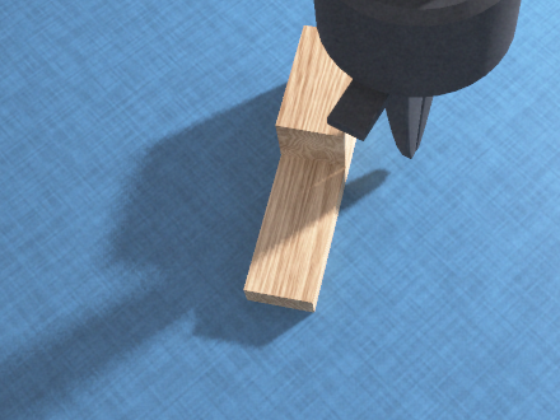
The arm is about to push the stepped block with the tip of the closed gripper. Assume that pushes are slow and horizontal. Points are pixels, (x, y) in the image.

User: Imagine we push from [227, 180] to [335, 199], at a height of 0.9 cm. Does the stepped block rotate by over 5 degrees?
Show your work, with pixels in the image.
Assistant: In the image, it goes mostly right.
The center of mass is at [317, 137]. Projected to the push's height, it's at [318, 145].
The push's line passes below the center of mass.
Pushing right, below the center of mass, turns it counterclockwise.
Answer: Yes
